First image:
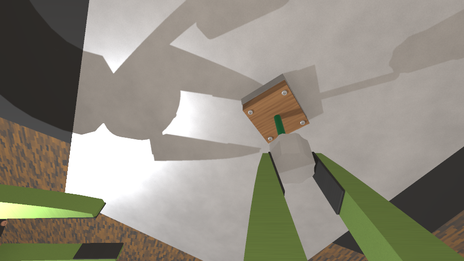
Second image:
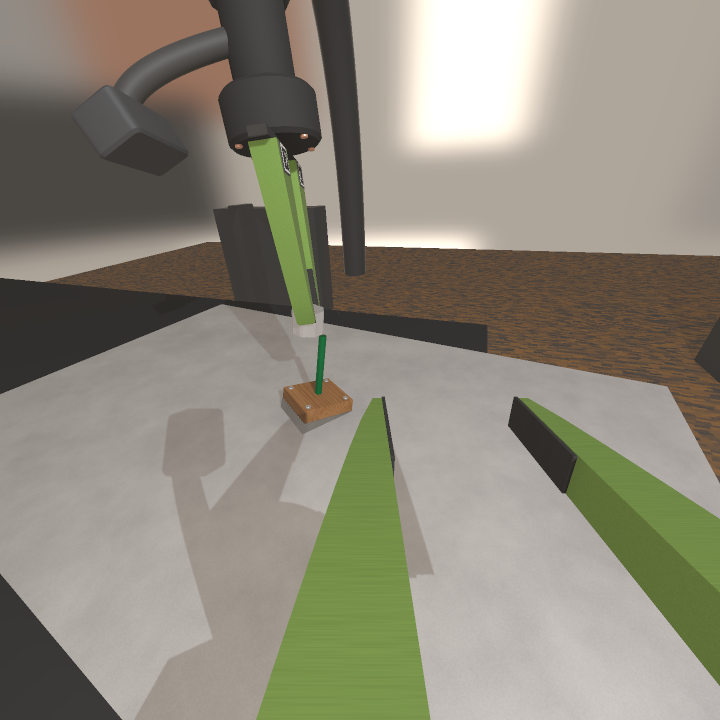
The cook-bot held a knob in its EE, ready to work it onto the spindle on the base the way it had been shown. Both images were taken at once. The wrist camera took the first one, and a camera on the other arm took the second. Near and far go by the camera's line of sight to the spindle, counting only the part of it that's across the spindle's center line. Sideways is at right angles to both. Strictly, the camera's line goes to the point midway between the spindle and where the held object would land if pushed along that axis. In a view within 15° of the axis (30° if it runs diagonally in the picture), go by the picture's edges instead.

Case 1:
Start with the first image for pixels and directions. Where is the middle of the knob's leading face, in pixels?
[288, 148]

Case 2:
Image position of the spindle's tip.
[288, 158]

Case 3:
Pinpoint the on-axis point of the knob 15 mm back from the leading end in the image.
[291, 162]

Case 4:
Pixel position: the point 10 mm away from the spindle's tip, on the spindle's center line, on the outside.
[290, 168]

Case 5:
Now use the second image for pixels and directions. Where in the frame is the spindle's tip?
[322, 335]

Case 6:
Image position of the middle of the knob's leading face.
[307, 331]

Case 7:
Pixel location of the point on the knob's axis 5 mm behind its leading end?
[307, 326]

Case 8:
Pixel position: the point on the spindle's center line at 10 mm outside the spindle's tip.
[323, 325]

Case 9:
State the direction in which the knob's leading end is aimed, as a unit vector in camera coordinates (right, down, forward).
[-0.09, 0.88, 0.48]

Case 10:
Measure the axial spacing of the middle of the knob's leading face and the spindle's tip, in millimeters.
3.0

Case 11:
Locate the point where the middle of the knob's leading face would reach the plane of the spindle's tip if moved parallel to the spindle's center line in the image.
[307, 334]

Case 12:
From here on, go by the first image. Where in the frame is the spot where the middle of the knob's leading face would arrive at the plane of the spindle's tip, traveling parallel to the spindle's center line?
[287, 145]

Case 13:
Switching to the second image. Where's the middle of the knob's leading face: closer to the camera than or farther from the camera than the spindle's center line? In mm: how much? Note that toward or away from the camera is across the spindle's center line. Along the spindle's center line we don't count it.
1.0 mm closer

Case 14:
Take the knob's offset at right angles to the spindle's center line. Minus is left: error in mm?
-13.6 mm

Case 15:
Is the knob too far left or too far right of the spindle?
left
